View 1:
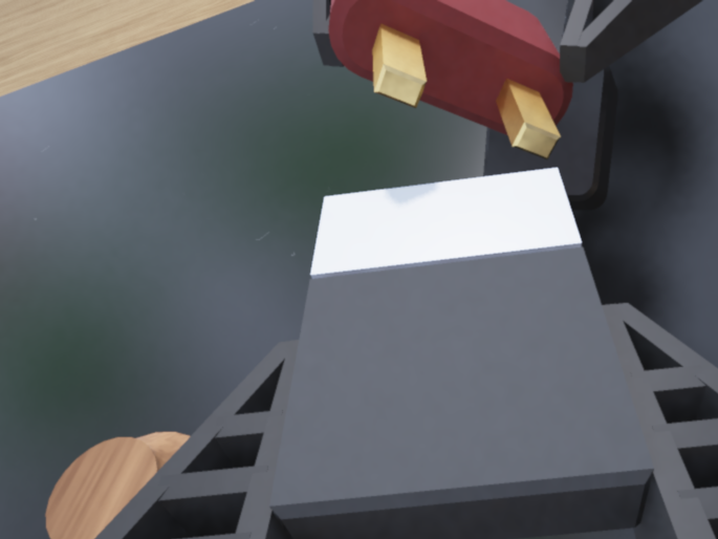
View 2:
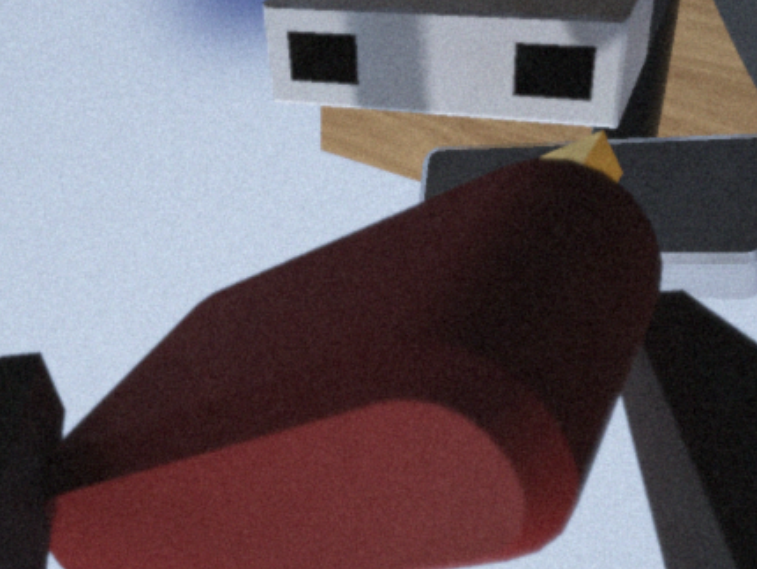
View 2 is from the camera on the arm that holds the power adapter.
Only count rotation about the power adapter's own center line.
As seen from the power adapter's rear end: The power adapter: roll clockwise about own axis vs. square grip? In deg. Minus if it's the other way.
-27.7

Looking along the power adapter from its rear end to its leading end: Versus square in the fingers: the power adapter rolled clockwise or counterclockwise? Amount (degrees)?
27.7° counterclockwise

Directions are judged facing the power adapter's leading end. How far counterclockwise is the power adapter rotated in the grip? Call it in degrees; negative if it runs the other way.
-27.7

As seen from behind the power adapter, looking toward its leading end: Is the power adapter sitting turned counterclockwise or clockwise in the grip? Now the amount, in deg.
27.7° counterclockwise
